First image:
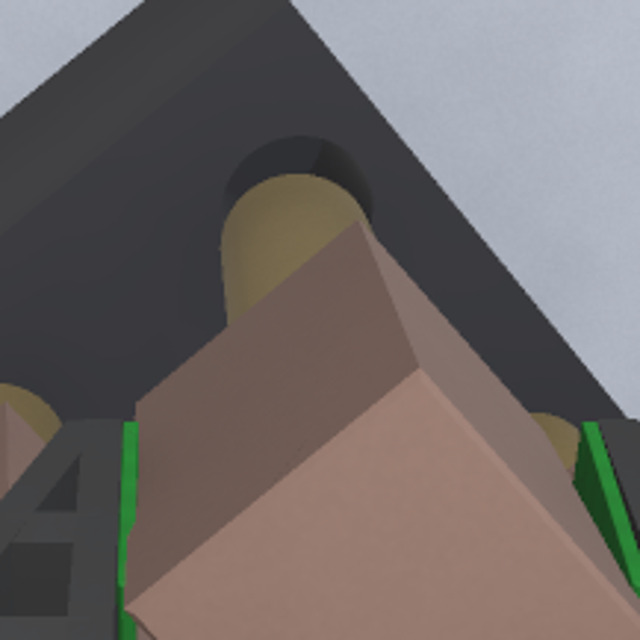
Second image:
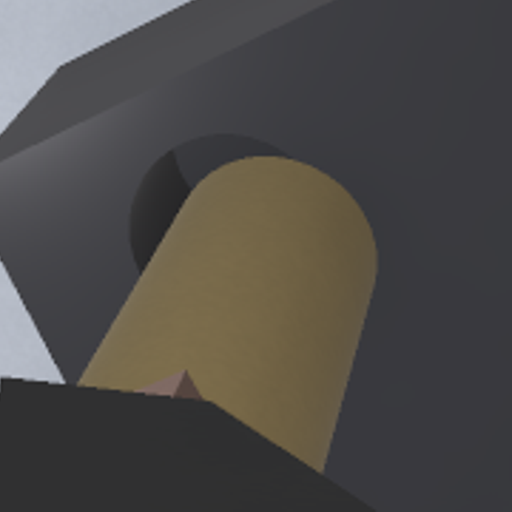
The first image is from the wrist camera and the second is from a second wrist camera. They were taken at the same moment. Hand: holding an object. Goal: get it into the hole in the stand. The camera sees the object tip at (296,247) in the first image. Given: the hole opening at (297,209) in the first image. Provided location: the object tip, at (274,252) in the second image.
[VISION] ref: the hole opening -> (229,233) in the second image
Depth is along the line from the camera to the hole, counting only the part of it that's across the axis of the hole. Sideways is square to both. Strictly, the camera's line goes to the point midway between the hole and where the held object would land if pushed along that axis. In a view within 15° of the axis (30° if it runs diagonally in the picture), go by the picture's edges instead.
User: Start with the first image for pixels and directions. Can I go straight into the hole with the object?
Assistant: No. Swing the object's rear end 3.2° right and 7.2° farther from the camera, pivoting on its tip. Shift the object 0.0022 m right and 0.0038 m closer to the camera. Then push it straight in.
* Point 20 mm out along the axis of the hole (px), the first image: (329,271)
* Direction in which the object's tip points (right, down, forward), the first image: [0.00, -0.15, 0.99]
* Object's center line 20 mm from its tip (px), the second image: (229,358)
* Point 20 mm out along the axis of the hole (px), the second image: (204,315)
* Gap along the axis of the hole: 0.0014 m
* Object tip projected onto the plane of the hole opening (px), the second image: (275,247)
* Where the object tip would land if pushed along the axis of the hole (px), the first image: (294,243)
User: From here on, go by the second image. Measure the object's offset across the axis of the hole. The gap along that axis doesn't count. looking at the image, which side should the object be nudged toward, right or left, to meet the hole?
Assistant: left
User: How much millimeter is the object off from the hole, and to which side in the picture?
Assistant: 4.4 mm to the right
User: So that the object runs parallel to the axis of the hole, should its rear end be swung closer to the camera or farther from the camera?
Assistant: Closer
